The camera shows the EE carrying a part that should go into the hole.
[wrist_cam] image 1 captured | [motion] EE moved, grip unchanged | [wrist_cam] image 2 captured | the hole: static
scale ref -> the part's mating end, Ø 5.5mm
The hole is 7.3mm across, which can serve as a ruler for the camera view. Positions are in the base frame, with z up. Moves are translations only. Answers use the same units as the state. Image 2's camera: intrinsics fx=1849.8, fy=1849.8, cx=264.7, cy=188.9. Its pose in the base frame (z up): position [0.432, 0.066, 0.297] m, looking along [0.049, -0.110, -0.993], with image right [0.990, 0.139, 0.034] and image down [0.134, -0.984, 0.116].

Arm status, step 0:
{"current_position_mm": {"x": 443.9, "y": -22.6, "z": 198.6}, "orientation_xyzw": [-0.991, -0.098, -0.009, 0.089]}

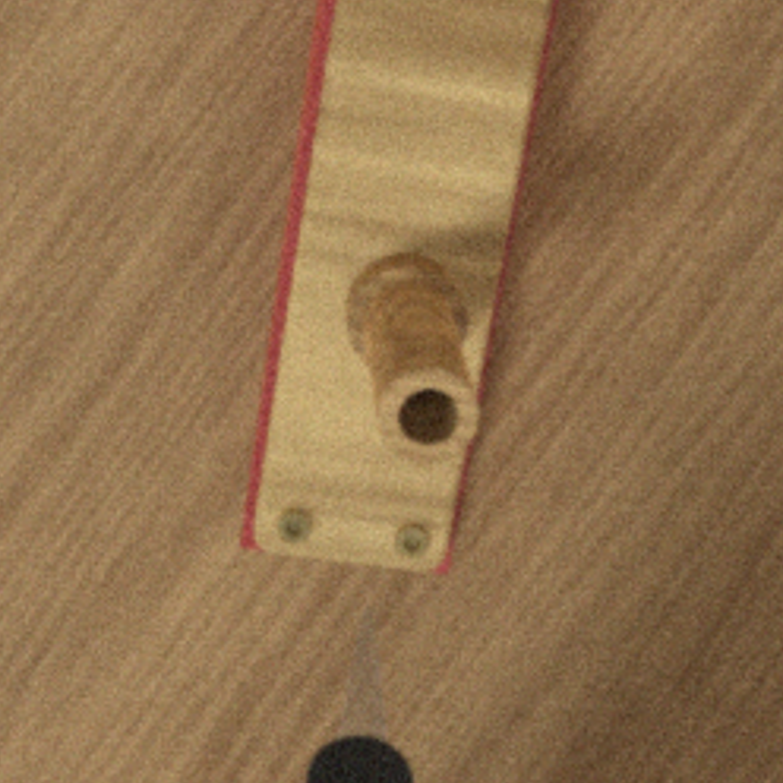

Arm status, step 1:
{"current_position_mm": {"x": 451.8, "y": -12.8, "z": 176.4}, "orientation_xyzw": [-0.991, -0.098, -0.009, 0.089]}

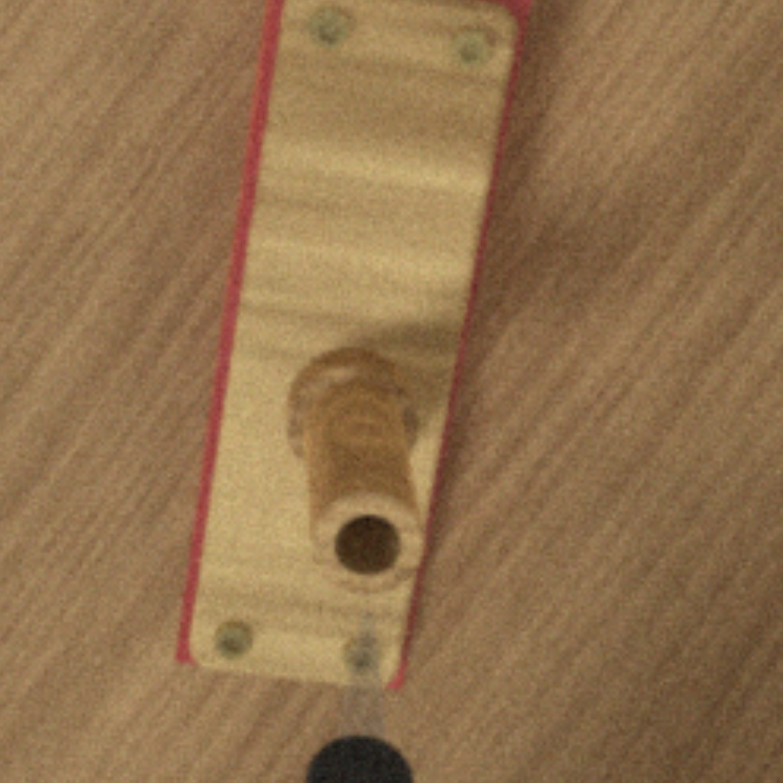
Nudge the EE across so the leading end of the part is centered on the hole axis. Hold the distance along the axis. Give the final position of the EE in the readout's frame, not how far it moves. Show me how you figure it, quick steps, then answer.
Now at {"x": 451.8, "y": -12.8, "z": 176.4}
Move by {"x": -1.1, "y": 7.0, "z": 1.3}
x: 451.8 - 1.1 = 450.7
y: -12.8 + 7.0 = -5.8
z: 176.4 + 1.3 = 177.7
So: {"x": 450.7, "y": -5.8, "z": 177.7}
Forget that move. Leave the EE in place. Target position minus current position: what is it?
{"x": 0.0, "y": 0.0, "z": 0.0}
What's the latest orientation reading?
[-0.991, -0.098, -0.009, 0.089]
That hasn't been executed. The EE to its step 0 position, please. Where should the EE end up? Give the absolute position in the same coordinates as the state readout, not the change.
{"x": 443.9, "y": -22.6, "z": 198.6}
